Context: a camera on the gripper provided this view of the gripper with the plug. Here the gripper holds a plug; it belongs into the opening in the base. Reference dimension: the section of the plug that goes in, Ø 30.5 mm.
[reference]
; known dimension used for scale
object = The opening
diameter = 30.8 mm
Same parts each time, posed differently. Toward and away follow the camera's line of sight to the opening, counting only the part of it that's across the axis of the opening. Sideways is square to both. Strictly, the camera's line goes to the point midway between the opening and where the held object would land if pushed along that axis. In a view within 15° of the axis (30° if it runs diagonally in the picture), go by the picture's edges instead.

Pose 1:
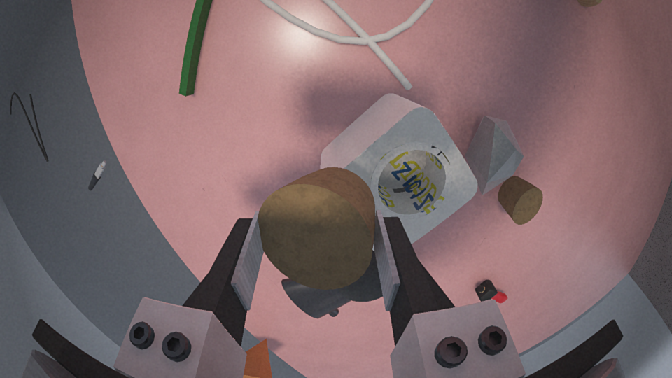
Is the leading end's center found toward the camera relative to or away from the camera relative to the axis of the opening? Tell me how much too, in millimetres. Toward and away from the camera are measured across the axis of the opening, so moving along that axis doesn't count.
toward, 12.6 mm
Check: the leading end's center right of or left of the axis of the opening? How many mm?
left, 30.6 mm
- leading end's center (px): (335, 205)
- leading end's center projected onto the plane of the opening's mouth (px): (334, 184)

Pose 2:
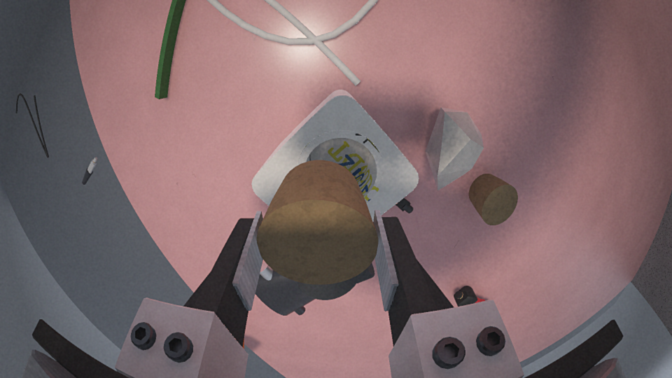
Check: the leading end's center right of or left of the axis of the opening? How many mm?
left, 7.6 mm
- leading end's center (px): (319, 195)
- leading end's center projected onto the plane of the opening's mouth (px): (322, 173)

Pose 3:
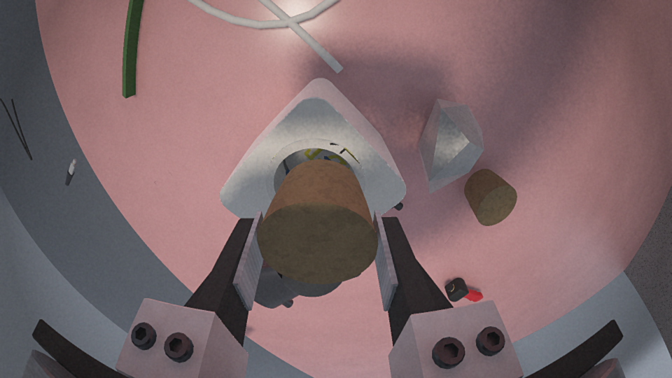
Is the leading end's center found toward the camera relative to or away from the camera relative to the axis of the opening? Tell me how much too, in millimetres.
toward, 0.7 mm
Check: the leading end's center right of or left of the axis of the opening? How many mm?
right, 2.4 mm
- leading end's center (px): (321, 195)
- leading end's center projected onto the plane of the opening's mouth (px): (321, 185)

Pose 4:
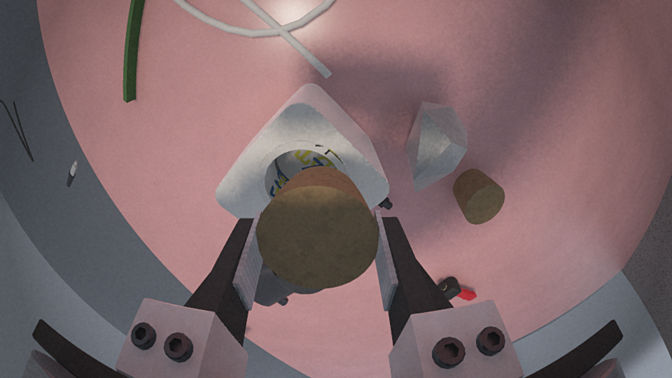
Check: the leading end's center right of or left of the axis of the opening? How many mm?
right, 7.5 mm
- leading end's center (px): (321, 204)
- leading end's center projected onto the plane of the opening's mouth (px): (321, 185)

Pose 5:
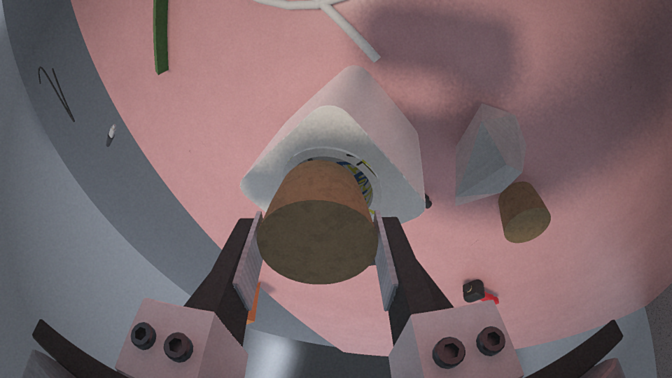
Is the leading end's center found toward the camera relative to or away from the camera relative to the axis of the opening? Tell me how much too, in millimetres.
toward, 0.6 mm
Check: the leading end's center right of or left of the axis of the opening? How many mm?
left, 3.0 mm
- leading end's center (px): (319, 195)
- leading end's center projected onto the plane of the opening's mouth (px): (322, 188)

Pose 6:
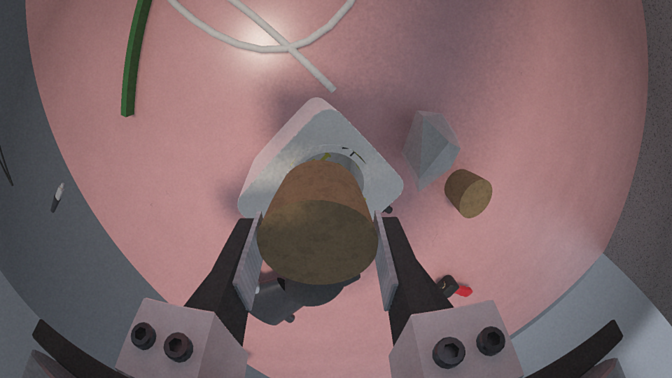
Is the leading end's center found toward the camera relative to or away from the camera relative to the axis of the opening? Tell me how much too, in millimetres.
toward, 6.5 mm
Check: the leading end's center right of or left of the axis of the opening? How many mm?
left, 4.1 mm
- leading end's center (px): (319, 195)
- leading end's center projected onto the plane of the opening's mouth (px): (315, 176)

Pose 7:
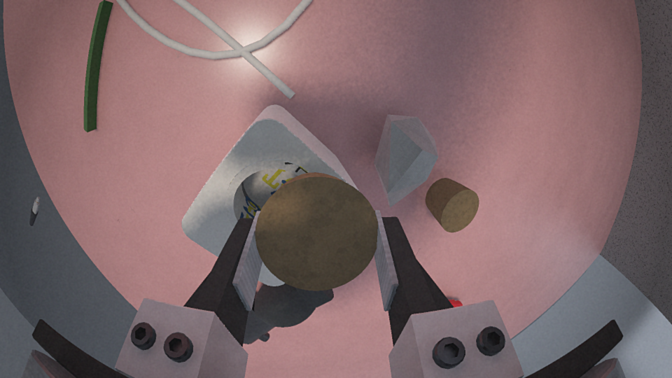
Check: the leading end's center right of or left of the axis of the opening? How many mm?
right, 14.2 mm
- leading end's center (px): (313, 210)
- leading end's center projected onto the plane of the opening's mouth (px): (312, 204)

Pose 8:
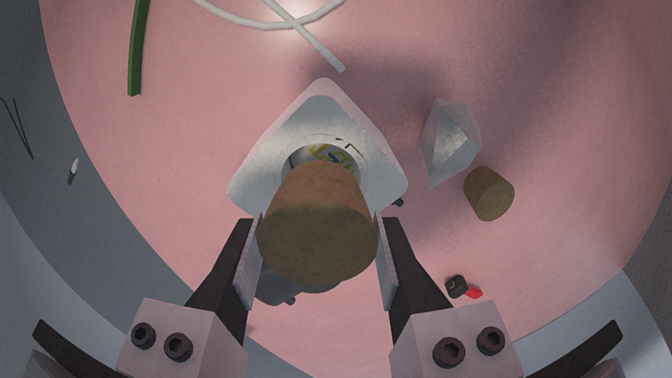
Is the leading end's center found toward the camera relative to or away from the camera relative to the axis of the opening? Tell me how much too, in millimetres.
0.0 mm
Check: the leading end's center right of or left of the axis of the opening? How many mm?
0.0 mm
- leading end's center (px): (319, 195)
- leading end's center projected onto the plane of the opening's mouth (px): (320, 180)
